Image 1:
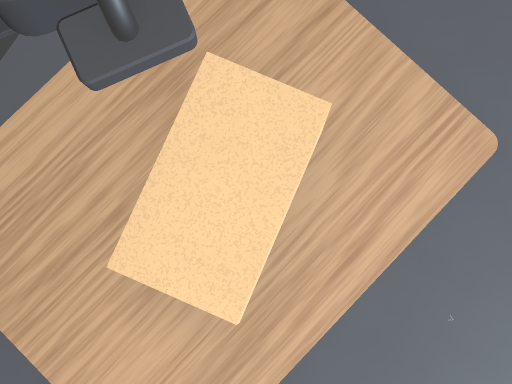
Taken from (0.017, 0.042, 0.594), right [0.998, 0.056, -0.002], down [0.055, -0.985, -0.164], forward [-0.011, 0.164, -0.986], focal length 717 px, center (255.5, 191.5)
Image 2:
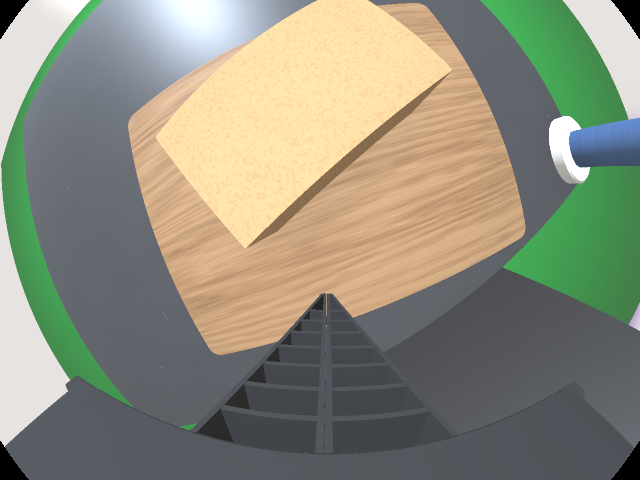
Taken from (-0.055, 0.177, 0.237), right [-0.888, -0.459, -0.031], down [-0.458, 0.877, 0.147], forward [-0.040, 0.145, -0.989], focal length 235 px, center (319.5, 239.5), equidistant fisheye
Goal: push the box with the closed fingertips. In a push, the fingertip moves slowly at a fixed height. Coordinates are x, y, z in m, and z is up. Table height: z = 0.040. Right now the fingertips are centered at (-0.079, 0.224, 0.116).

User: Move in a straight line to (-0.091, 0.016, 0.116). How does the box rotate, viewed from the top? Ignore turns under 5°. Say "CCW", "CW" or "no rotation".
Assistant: no rotation

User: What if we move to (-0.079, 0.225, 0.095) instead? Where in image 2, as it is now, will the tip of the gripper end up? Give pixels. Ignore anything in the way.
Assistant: (326, 289)

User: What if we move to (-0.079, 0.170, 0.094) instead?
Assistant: (367, 213)

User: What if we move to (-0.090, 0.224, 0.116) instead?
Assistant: (342, 308)

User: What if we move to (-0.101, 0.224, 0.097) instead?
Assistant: (356, 303)
